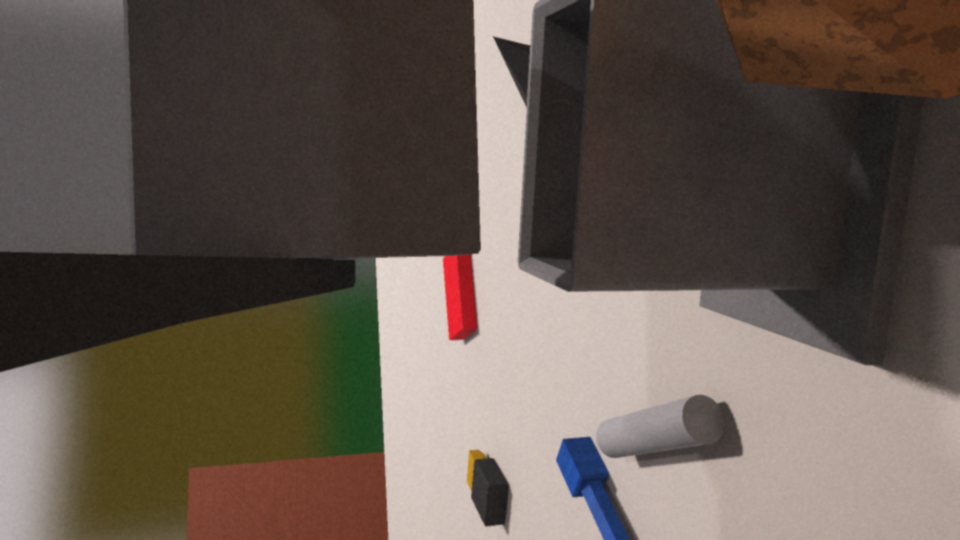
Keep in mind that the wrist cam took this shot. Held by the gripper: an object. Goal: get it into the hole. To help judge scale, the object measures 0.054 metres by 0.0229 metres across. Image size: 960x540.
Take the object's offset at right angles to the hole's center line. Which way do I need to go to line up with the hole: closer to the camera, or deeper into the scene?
Deeper into the scene.

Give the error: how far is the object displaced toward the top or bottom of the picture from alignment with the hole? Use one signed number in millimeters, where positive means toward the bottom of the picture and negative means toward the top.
-1.2 mm

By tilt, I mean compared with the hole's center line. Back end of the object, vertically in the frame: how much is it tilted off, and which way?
2°, down

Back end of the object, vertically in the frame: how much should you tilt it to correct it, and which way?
2°, up

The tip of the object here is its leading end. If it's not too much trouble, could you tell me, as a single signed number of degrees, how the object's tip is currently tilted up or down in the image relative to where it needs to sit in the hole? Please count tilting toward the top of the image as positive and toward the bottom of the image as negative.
+2°
